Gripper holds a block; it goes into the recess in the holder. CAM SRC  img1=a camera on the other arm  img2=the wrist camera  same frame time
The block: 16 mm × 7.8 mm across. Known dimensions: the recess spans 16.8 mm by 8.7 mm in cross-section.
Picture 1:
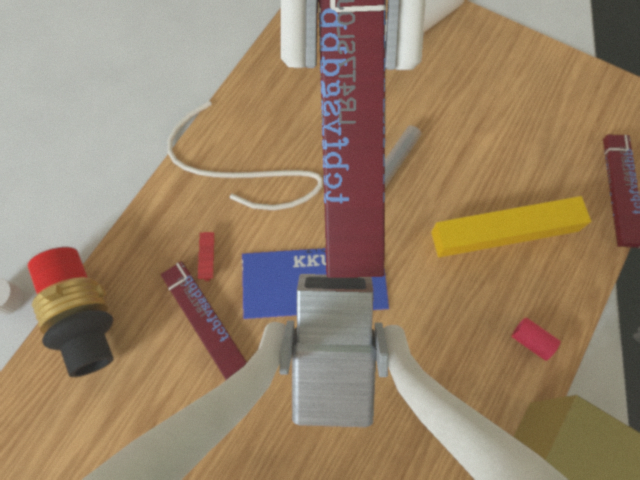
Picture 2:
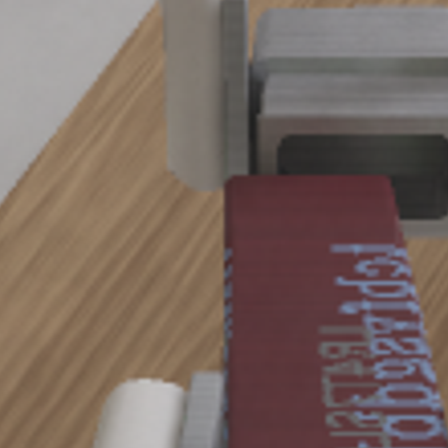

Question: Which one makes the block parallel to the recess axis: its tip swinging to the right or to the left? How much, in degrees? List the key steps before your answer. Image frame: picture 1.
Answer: Tip at (355, 272)
50 mm back along its center line: (352, 86)
If it were straight, that would be at (360, 86)
The difference has a component of 8.0 px to the left
At about 3.98 px/mm, that's 8.0 / 3.98 = 2.0 mm
Its rear end leans asin(2.0 / 50) = 2° that way, so its tip points to the right
Final answer: Left, 2°

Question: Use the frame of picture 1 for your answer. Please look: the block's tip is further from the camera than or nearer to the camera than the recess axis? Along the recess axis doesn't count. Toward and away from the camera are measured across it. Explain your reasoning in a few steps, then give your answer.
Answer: Picture 1: tip at (355, 272), recess at (335, 282)
Picture 2: tip at (307, 213), recess at (365, 177)
Let g be the gap along the axis, d the offset away from picture 1's camera, and s the offset to the right in picture 1
s ≈ 5.5 mm
In picture 1 it looks 3.1 mm out along the axis: 0.93 g + 0.38 d - 0.01 s = 3.1
In picture 2 it looks 3.2 mm out along the axis: 0.29 g + 0.95 d - 0.07 s = 3.2
Solving: g = 2.1 mm, d = 3.1 mm
Final answer: Further
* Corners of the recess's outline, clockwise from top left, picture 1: (305, 276), (365, 277), (366, 289), (303, 288)
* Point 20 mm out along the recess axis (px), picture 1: (336, 212)
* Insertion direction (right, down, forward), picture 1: [-0.01, 0.95, 0.30]
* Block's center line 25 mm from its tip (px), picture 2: (317, 303)
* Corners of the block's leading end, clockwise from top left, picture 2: (224, 174), (391, 174), (390, 252), (224, 252)
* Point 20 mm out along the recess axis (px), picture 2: (368, 243)
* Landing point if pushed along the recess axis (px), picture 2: (308, 207)
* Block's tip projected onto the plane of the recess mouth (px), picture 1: (355, 279)
